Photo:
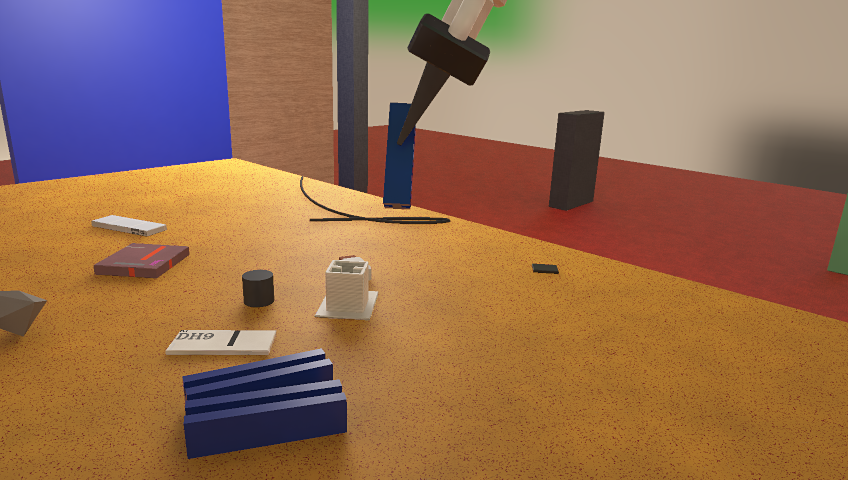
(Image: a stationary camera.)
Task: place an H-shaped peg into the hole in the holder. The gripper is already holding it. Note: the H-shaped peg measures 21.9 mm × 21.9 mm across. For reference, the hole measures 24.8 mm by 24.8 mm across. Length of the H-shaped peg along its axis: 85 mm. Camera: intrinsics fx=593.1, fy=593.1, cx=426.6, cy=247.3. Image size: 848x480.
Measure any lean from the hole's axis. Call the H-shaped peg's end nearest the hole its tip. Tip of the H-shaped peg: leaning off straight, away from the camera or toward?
Toward
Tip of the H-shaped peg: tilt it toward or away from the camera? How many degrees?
Away, 26°
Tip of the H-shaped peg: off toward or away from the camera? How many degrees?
Toward, 26°
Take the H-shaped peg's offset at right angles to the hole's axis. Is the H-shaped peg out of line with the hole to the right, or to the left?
right
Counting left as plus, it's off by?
-40.4 mm
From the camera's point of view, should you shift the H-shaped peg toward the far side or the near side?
The near side
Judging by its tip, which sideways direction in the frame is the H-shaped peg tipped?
Left
